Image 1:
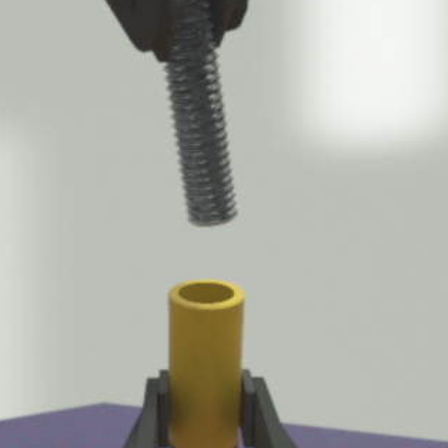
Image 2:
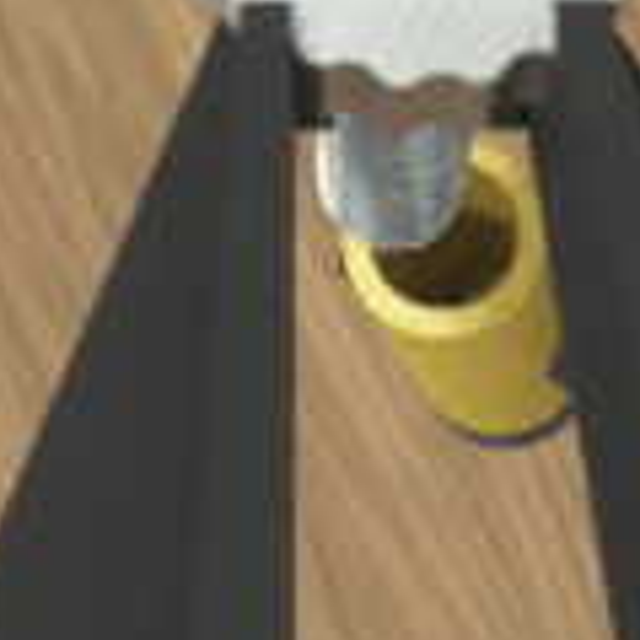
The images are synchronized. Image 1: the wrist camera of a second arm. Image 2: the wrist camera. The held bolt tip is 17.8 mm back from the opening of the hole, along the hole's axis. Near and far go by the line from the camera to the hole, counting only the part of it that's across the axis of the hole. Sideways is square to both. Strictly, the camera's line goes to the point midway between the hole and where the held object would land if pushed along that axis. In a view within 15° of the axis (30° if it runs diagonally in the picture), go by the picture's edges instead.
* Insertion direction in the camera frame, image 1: [0.00, 0.91, 0.42]
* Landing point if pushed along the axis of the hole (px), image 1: (211, 290)
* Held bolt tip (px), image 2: (391, 181)

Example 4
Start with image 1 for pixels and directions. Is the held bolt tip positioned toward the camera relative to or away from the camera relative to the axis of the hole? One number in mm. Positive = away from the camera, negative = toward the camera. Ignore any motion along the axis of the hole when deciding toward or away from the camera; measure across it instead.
+1.5

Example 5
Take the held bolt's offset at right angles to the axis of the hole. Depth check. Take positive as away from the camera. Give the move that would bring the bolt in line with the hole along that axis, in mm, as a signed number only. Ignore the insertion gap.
-1.5
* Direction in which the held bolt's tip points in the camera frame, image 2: [0.00, 0.47, 0.88]
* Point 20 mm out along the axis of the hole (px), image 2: (409, 165)

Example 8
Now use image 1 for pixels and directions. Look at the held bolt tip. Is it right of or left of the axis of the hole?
Right

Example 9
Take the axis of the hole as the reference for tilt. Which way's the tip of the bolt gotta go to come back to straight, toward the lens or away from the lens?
Toward

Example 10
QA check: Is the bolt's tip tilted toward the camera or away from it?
The tip is tilted 6° away from the camera.
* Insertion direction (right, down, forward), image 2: [0.18, 0.46, 0.87]

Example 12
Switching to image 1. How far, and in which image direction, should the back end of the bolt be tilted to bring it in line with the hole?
9° to the right

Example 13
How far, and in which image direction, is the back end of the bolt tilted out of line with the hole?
9° to the left
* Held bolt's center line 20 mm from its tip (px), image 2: (398, 102)
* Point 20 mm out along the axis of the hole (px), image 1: (207, 209)
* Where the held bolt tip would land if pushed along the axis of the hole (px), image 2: (423, 241)
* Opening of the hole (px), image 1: (206, 292)
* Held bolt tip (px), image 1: (213, 217)
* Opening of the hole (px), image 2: (443, 233)
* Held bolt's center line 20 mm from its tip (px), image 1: (200, 129)
